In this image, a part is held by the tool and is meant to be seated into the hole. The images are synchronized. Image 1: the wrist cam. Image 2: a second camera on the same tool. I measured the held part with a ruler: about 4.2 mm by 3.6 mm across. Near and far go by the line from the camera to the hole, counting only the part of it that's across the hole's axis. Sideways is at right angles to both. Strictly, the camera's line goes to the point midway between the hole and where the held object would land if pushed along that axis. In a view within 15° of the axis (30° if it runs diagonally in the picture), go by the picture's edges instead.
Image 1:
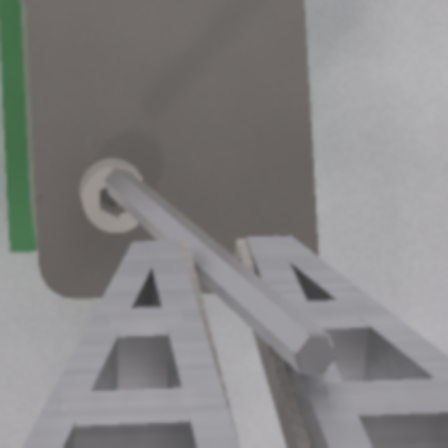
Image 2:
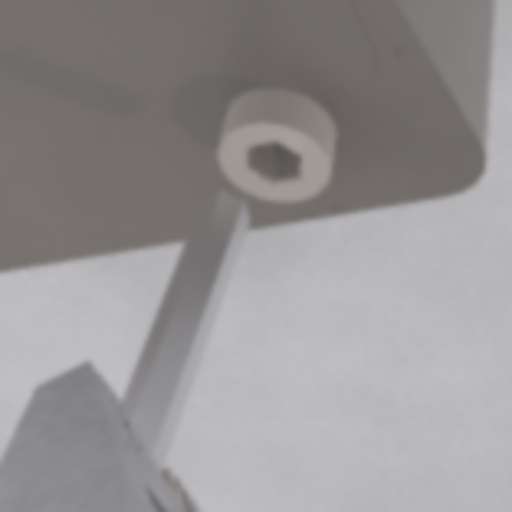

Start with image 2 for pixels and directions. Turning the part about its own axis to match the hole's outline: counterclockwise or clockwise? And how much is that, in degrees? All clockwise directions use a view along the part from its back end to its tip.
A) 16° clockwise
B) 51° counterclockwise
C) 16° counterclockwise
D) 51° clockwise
A
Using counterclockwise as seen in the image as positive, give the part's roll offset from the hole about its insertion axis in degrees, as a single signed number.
16
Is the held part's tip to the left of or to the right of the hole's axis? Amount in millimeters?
3 mm left
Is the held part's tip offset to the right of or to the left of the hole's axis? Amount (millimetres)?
3 mm left
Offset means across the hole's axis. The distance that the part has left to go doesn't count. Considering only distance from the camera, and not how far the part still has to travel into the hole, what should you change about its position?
Move it closer to the camera
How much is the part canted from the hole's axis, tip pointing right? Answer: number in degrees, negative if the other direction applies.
5
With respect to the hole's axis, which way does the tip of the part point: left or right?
right
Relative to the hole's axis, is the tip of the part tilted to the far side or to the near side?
far side
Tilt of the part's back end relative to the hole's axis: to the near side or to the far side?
near side
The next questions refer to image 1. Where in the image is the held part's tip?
[118, 181]
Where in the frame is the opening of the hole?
[115, 199]
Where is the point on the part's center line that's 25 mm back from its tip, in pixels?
[188, 243]
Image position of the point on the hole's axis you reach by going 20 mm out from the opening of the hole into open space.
[134, 245]
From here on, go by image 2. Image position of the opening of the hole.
[273, 163]
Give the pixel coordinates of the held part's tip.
[226, 210]
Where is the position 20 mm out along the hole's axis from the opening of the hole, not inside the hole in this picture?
[239, 353]
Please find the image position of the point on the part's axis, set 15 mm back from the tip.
[183, 323]
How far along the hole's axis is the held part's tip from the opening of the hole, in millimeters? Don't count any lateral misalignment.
5 mm
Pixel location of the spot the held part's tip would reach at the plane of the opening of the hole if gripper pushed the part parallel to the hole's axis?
[234, 170]
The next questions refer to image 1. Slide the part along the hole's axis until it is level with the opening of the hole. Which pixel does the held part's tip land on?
[114, 173]
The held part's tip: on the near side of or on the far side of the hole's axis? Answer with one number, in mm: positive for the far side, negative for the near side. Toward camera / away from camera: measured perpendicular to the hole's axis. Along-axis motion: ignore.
-3
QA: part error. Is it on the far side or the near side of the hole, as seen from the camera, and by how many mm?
Near side, 3 mm
